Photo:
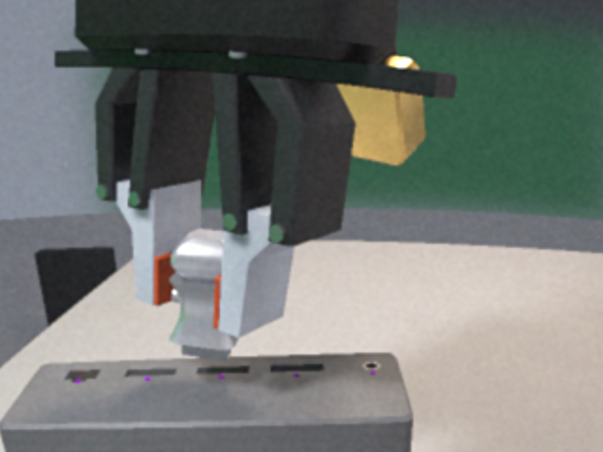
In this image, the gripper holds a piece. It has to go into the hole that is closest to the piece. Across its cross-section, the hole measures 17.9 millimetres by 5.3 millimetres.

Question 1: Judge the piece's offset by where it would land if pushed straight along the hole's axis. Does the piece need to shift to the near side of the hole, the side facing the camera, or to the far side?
far

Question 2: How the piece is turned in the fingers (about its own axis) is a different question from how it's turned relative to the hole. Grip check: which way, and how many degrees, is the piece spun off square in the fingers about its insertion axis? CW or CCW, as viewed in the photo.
CCW 27°

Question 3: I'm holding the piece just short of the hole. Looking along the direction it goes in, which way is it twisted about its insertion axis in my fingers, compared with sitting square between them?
Counterclockwise

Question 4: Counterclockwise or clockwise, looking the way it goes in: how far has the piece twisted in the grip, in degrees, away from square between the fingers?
counterclockwise, 27 degrees

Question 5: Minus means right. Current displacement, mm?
5 mm

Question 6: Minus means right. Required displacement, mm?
-5 mm

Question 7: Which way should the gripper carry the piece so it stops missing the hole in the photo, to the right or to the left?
It should carry it to the right.

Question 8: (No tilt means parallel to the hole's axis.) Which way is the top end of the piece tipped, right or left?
It's tipped right.

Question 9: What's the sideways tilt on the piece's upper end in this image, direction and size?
Right, 7°

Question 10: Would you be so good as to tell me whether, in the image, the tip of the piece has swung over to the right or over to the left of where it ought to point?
It has swung 7° over to the left.

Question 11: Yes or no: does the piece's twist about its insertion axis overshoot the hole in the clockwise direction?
Yes

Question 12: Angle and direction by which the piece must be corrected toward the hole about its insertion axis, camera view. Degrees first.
7° counterclockwise

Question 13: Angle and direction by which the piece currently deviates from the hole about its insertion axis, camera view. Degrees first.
7° clockwise
